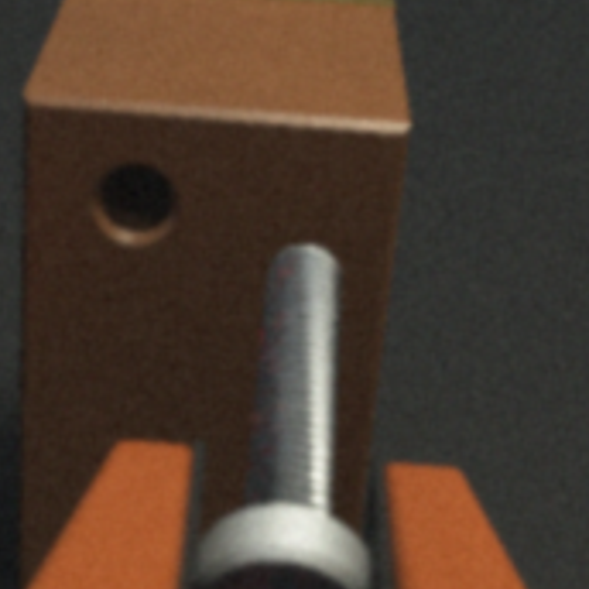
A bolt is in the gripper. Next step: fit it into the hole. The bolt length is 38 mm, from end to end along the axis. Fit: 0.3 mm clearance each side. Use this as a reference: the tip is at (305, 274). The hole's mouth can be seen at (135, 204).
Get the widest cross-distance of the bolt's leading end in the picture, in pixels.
72 px

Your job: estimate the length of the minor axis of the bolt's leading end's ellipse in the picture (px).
58 px

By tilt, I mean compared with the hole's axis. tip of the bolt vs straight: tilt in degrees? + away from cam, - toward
-9°

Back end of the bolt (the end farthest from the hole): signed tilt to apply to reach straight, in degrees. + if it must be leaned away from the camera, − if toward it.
-9°

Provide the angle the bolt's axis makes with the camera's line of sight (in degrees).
35 degrees

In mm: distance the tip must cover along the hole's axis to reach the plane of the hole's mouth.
19.4 mm

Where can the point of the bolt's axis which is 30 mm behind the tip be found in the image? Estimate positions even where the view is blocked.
(285, 533)

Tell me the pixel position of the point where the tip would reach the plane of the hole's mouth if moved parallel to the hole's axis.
(305, 179)

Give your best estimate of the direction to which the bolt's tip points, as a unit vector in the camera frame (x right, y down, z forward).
[0.10, -0.56, 0.82]

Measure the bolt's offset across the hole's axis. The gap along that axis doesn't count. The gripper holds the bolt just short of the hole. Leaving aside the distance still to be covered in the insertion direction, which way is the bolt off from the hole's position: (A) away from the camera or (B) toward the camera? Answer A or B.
B

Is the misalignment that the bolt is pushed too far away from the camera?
No
